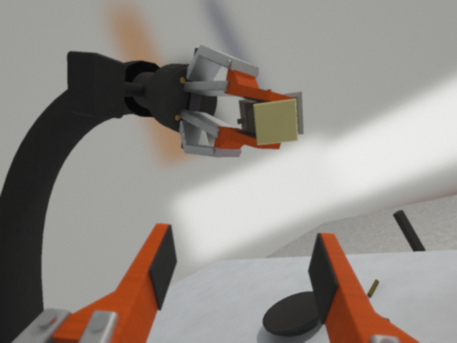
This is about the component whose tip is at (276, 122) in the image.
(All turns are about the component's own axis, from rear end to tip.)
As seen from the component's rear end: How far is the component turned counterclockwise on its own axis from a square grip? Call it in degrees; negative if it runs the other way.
-19

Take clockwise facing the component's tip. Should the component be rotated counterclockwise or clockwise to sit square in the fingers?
clockwise

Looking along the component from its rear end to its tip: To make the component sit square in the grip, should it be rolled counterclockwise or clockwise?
counterclockwise
